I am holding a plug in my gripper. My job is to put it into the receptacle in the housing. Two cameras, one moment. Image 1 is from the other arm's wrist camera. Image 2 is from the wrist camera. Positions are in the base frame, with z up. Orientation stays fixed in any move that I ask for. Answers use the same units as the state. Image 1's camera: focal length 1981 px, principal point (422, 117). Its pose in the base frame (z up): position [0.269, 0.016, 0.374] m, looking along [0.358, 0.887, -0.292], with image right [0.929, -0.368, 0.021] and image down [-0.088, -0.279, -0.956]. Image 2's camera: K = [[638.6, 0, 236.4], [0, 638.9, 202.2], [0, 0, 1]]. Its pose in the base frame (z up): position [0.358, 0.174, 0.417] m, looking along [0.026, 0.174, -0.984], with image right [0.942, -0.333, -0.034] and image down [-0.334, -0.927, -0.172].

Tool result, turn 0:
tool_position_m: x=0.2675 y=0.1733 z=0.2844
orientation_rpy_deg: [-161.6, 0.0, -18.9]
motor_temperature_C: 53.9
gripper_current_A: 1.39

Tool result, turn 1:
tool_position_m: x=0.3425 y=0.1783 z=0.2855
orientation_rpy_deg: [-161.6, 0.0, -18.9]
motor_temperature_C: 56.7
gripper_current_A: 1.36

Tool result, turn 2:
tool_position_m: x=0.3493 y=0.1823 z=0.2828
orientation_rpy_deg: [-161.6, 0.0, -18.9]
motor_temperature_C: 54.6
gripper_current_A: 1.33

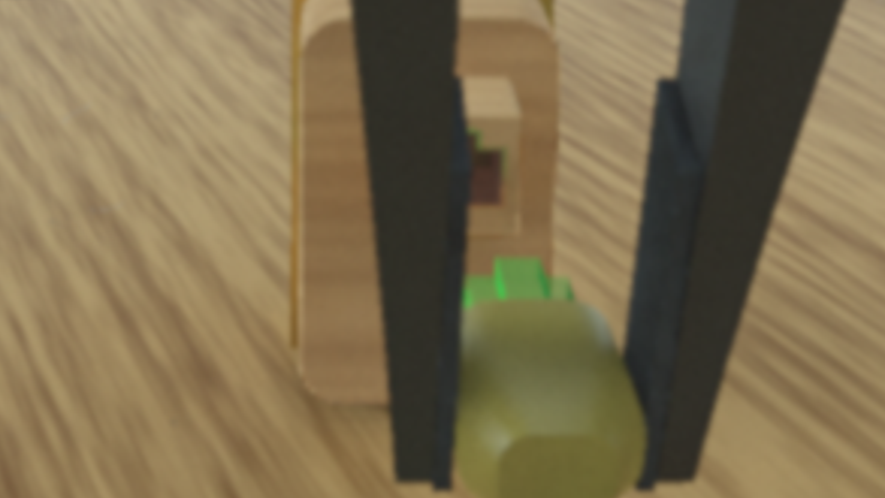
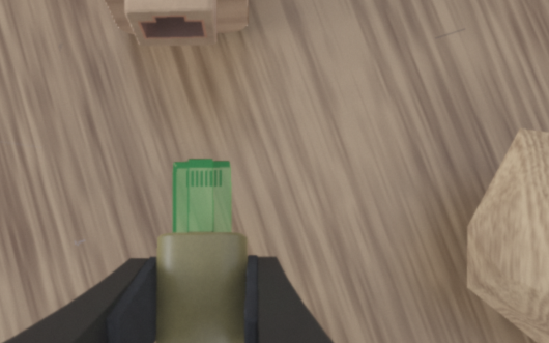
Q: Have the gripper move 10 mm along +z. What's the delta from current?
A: x=0.0000 y=0.0000 z=0.0100

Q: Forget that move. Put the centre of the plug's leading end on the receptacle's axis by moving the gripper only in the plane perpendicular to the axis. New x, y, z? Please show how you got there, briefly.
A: Now at x=0.3493 y=0.1823 z=0.2828
Move by x=-0.0053 y=0.0018 z=0.0058
x: 0.3493 - 0.0053 = 0.3440
y: 0.1823 + 0.0018 = 0.1841
z: 0.2828 + 0.0058 = 0.2886
Answer: x=0.3440 y=0.1841 z=0.2886

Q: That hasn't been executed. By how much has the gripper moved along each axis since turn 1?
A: x=0.0068 y=0.0040 z=-0.0027
